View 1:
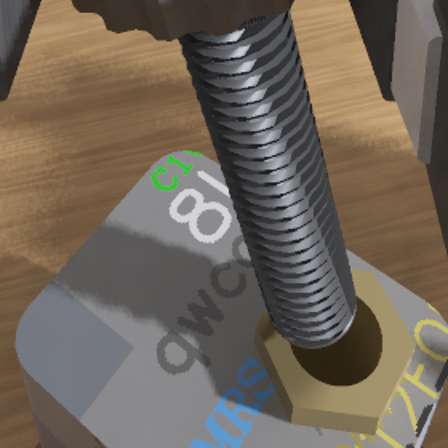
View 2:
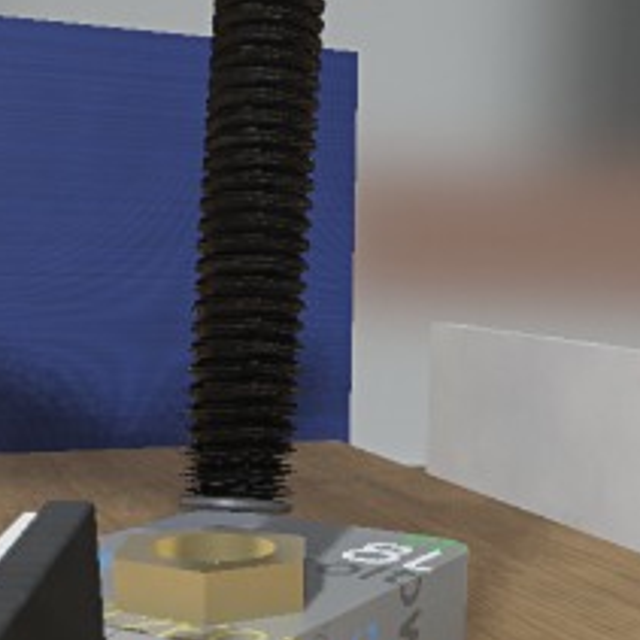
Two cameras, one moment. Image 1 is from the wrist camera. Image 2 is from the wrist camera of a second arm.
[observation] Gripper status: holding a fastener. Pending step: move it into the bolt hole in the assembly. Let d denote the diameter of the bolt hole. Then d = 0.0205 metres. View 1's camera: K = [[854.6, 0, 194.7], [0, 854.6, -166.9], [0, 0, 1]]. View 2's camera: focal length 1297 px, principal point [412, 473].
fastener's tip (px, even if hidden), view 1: [312, 304]
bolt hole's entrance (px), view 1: [335, 334]
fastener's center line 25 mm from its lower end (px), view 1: [293, 236]
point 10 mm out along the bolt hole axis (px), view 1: [339, 312]
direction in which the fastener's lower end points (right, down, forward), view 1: [0.22, 0.83, 0.50]
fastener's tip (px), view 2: [235, 510]
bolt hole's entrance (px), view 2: [213, 547]
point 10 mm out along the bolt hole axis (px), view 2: [213, 487]
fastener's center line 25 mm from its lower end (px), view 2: [245, 364]
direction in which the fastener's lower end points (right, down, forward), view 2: [-0.06, 1.00, -0.06]
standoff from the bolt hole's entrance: 5 mm
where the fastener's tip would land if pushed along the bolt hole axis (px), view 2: [235, 540]
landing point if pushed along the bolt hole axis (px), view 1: [310, 315]

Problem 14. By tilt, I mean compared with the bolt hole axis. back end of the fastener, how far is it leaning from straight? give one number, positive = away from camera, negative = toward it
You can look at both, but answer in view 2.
+13°

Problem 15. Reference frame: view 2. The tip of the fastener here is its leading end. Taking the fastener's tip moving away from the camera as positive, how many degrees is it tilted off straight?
-13°

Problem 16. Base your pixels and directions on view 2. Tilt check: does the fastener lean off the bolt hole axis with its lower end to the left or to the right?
left

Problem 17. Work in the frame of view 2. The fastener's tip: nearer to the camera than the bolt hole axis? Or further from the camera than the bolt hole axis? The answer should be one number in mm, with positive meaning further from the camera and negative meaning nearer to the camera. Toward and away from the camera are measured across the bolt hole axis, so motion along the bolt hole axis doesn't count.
+5

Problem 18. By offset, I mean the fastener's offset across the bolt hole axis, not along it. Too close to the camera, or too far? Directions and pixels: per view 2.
Too far.

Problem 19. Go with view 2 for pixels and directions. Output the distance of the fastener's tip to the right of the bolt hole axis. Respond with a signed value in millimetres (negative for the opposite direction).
+4

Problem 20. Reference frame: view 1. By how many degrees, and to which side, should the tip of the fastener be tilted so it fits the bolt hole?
14° to the left

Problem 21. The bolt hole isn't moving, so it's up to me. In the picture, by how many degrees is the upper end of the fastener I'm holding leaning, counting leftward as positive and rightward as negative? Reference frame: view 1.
14°
